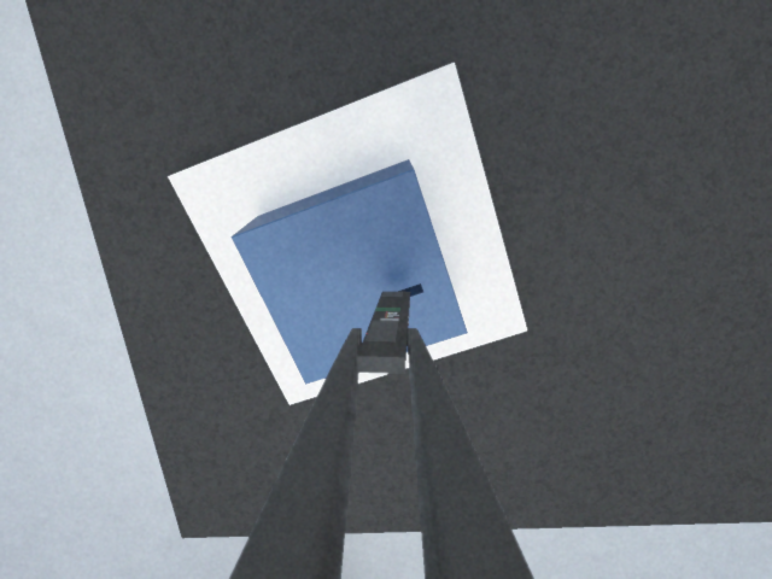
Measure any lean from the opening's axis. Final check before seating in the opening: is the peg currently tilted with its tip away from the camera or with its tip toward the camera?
It is tilted with its tip 11° away from the camera.

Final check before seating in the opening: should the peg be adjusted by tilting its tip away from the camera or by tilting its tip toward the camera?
It should be adjusted by tilting its tip 11° toward the camera.

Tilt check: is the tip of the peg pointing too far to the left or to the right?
right

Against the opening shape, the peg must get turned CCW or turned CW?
CCW

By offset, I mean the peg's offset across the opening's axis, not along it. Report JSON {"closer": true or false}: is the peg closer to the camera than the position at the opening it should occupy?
{"closer": true}

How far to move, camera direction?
3 mm away from the camera.

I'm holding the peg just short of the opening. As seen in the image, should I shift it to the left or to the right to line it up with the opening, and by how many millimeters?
To the right, 5 mm
